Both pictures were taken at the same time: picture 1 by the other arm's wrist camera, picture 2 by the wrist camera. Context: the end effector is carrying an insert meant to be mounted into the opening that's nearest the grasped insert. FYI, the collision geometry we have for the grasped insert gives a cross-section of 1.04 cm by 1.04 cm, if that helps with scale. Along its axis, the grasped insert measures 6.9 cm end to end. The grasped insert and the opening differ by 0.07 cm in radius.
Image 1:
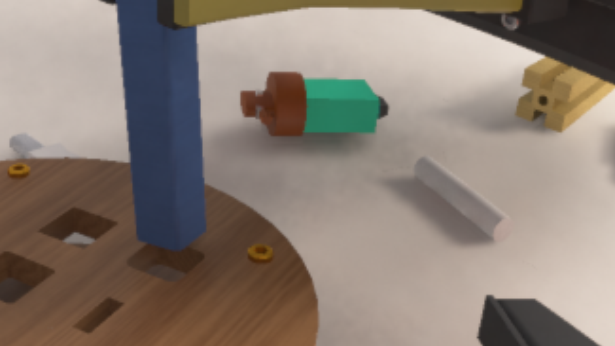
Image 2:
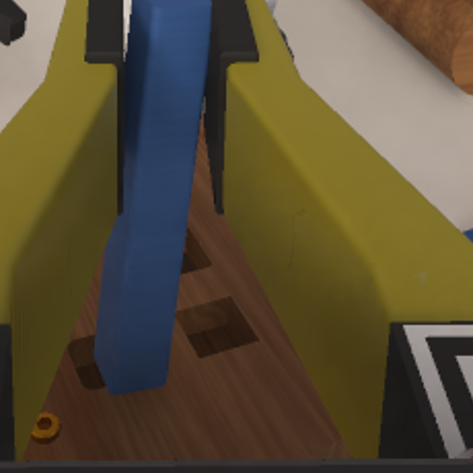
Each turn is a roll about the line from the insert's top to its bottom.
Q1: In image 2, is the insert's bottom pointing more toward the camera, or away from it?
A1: Away

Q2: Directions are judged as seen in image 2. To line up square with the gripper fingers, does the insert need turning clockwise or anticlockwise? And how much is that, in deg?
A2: 19 degrees clockwise
